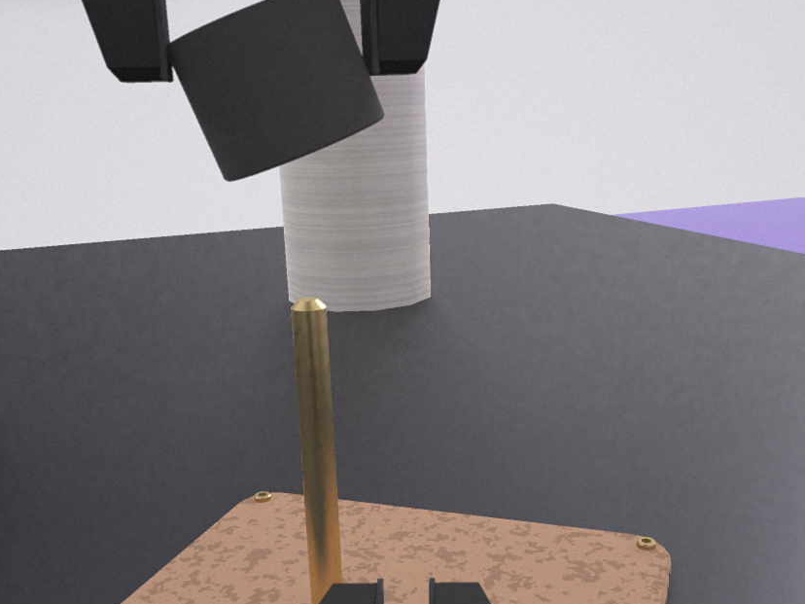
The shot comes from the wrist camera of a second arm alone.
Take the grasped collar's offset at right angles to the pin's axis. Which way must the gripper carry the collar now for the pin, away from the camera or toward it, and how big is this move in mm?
Away from the camera, 48.5 mm.
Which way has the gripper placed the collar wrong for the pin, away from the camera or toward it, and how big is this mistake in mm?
Toward the camera, 48.5 mm.
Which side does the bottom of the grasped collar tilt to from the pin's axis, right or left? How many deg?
19.7° right
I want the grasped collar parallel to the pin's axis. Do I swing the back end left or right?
right
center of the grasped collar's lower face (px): (305, 148)
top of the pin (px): (308, 299)
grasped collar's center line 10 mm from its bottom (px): (270, 66)
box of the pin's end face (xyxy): [298, 297, 317, 301]
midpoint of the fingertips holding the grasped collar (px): (271, 78)
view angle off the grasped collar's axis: 86.1°
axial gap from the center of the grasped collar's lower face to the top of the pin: 28.9 mm
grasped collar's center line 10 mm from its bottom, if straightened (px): (300, 60)
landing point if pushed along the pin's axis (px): (320, 382)
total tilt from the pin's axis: 19.7°
